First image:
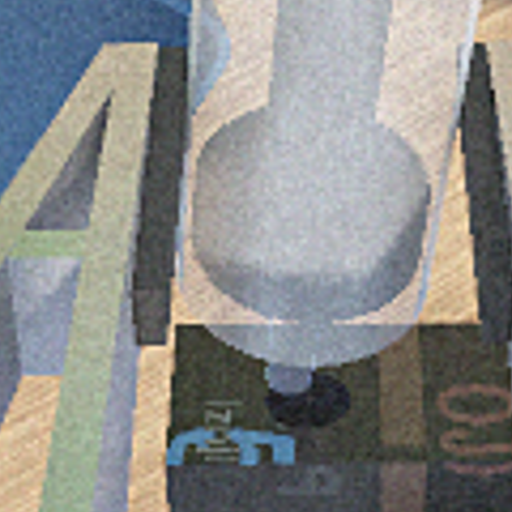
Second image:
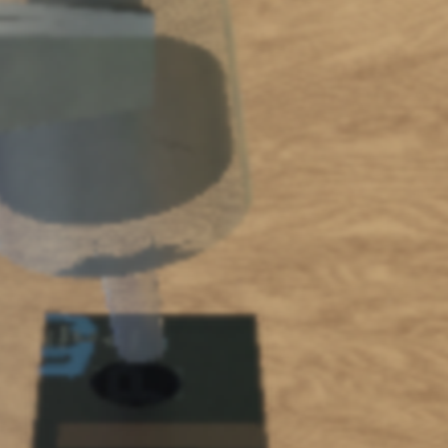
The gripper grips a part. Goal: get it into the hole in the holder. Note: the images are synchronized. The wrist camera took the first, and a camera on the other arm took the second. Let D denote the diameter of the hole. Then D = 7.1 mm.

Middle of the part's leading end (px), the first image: (288, 378)
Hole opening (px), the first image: (308, 400)
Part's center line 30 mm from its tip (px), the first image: (322, 108)
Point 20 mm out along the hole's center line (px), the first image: (305, 207)
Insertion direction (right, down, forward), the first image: [0.03, 0.83, 0.56]
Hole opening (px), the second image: (136, 383)
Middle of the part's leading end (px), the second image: (141, 349)
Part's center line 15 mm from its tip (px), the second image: (114, 180)
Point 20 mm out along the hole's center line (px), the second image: (136, 142)
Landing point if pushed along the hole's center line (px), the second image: (141, 373)
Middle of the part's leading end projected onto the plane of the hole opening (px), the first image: (289, 396)
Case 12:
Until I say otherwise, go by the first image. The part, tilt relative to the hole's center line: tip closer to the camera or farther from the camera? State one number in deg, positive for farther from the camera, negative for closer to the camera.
+8
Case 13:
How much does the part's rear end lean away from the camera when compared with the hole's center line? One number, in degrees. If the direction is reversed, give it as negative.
-8
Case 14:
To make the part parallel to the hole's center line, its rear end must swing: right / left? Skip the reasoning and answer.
Left
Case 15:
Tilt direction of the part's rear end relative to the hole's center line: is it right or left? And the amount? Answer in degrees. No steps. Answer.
Right, 5 deg
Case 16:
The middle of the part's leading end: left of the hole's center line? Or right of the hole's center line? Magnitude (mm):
Left, 2 mm
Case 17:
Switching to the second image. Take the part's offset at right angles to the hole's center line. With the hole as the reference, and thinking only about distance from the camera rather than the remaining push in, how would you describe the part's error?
Further from the camera than the target
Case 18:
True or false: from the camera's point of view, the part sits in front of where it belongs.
False
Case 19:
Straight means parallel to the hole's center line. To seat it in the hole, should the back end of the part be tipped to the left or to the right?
right
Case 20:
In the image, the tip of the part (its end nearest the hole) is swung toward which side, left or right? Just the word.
right
